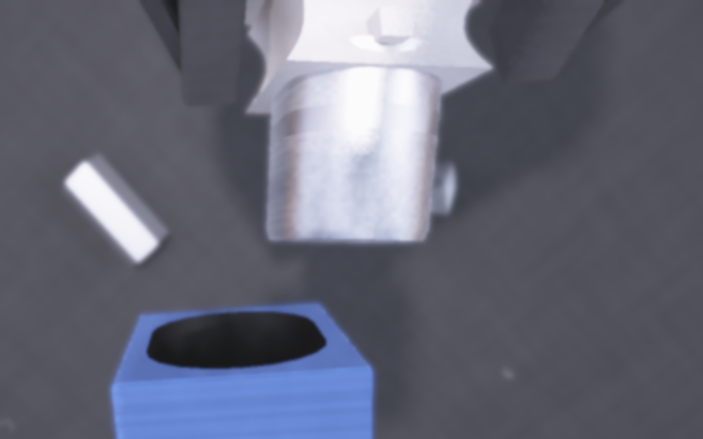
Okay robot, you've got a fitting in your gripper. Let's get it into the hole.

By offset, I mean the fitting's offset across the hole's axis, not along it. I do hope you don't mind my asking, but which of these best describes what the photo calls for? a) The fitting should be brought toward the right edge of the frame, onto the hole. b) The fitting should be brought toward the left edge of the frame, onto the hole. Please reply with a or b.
b

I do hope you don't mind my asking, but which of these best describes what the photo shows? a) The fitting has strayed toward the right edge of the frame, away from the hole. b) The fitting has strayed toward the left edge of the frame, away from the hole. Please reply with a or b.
a

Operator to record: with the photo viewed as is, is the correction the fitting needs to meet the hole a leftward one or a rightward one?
Leftward

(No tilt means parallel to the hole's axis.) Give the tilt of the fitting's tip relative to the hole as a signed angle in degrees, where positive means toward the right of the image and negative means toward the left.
-4°

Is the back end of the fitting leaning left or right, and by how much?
Right, 4°

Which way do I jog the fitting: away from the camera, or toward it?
toward

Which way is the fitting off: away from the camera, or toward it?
away

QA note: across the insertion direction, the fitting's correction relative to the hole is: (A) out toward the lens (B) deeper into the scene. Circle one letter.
A

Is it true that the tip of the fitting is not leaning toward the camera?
No

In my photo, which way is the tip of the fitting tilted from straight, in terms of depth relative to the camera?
Toward the camera

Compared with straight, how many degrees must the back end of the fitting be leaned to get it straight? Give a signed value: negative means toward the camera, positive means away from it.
-7°
